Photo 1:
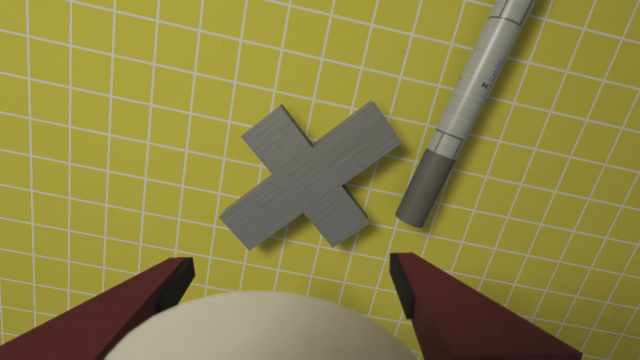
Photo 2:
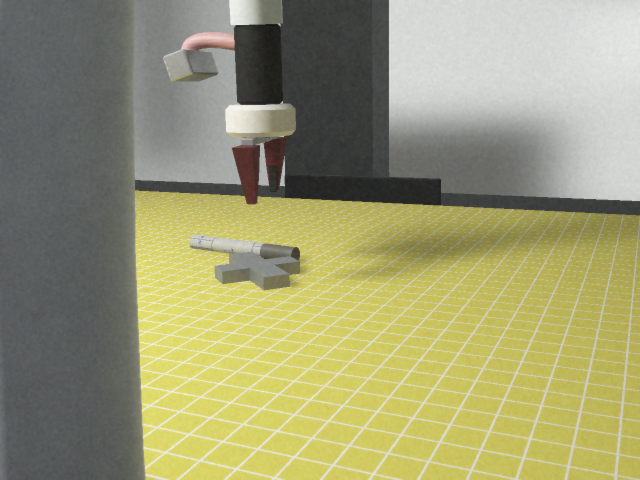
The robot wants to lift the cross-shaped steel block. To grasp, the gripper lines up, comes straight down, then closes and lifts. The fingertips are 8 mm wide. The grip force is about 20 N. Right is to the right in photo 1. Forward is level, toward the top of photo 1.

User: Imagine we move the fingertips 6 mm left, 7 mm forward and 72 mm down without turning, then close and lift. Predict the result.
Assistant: It's held firmly, and lifts cleanly.

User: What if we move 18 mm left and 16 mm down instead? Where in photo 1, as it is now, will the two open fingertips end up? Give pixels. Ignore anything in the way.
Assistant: (161, 245) and (334, 241)

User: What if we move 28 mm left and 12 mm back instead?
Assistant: (119, 296) and (308, 292)
